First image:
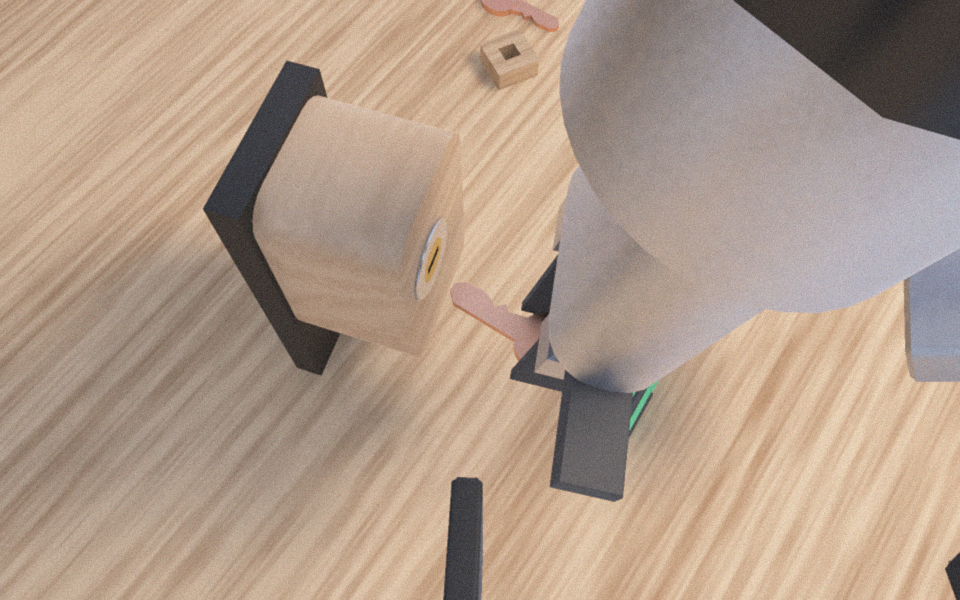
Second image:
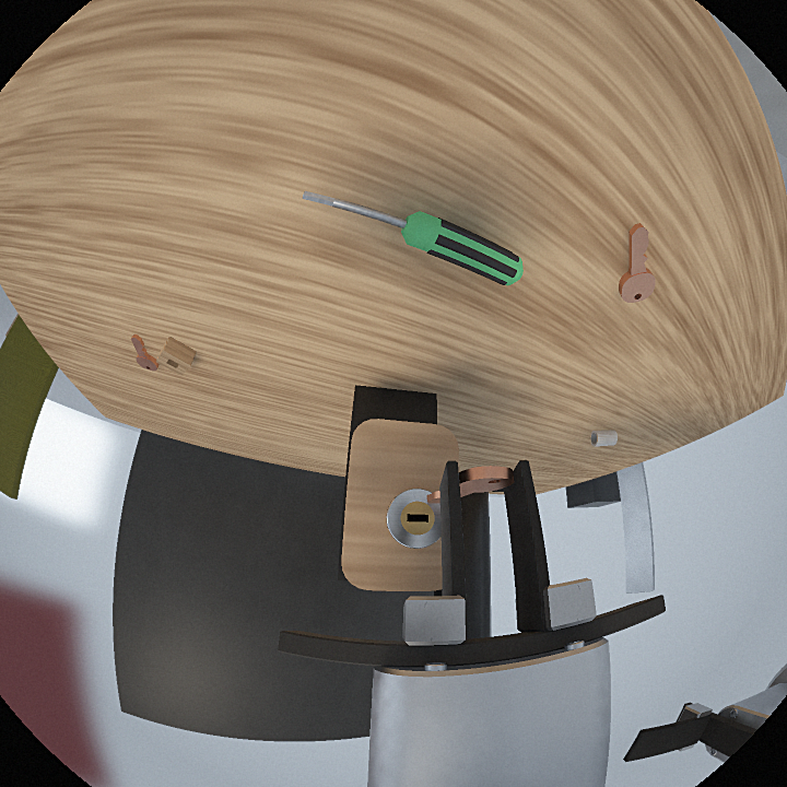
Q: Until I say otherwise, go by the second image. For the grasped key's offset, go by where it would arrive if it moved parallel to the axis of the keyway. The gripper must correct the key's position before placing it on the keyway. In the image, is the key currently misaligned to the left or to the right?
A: To the right

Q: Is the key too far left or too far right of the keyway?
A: right

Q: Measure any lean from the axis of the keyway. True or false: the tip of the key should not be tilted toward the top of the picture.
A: False

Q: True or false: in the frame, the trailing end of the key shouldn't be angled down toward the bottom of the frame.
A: False

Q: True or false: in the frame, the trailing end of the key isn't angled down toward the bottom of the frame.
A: True

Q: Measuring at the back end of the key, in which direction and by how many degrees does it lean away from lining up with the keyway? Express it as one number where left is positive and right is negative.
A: -14°

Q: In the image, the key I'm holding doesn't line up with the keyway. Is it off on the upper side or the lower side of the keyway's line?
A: upper

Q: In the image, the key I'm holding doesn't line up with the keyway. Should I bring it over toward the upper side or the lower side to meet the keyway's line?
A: lower
